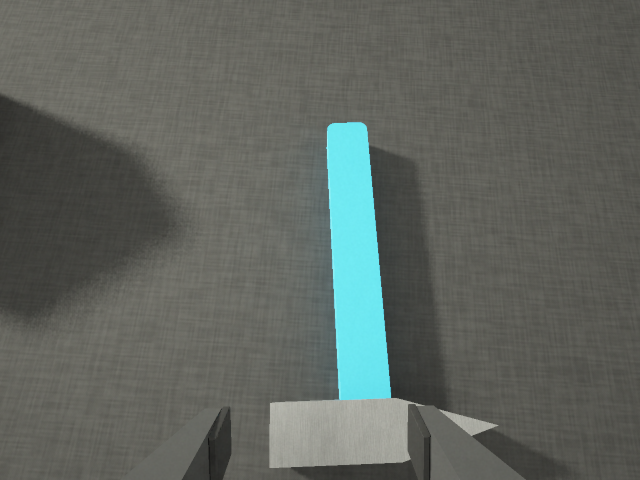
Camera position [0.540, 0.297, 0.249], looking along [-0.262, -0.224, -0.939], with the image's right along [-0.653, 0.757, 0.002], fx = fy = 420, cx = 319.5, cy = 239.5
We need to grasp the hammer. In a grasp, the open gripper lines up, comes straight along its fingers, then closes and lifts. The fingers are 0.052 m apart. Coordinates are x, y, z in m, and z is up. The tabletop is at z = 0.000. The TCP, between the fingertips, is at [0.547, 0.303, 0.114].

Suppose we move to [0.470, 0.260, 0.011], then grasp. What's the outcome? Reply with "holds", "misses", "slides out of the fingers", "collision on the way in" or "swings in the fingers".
swings in the fingers
